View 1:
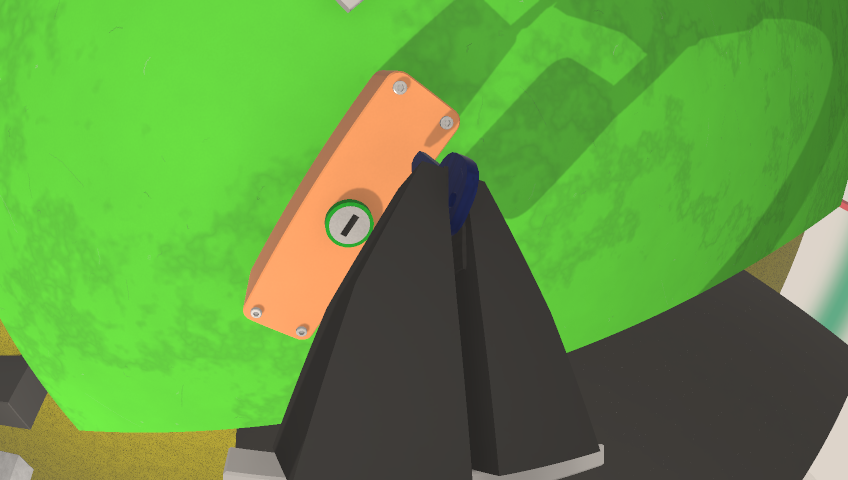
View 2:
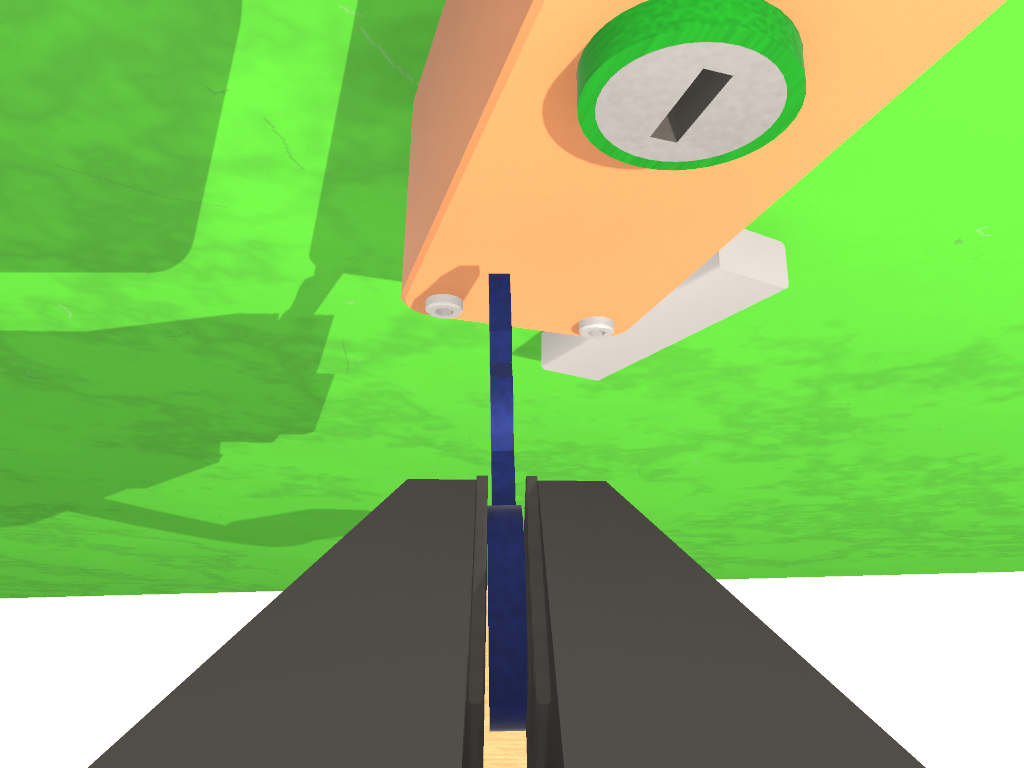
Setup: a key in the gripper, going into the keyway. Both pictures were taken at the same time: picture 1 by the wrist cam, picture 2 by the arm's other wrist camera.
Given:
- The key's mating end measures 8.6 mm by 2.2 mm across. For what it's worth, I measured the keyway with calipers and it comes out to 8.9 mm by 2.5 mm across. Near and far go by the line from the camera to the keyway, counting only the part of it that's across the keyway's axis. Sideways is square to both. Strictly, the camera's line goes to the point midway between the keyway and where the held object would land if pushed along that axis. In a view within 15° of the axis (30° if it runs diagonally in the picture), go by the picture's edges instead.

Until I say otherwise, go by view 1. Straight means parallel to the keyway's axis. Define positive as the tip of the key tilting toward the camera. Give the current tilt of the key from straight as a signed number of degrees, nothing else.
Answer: -2
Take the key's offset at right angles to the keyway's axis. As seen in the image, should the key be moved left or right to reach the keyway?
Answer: Left
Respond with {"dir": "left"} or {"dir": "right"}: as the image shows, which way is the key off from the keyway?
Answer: {"dir": "right"}
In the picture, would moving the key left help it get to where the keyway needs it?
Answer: Yes
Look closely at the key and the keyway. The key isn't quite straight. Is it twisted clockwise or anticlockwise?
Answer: anticlockwise
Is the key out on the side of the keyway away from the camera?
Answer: No
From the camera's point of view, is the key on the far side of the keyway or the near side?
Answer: The near side
